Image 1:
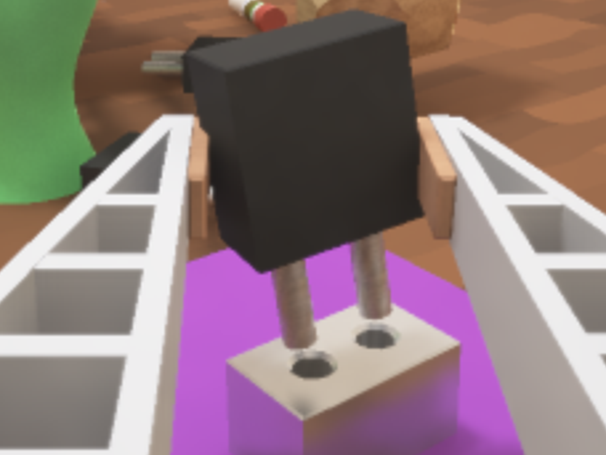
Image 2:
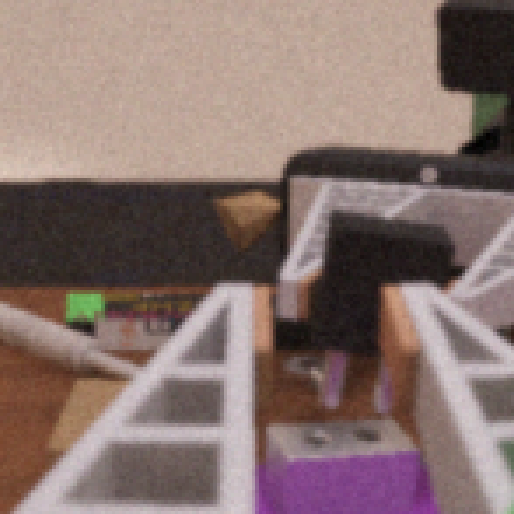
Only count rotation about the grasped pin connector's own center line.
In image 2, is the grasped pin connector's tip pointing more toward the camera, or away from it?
away
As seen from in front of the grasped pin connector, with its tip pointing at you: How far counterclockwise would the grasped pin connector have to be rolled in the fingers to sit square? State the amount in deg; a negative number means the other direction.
23
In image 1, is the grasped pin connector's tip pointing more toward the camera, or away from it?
away
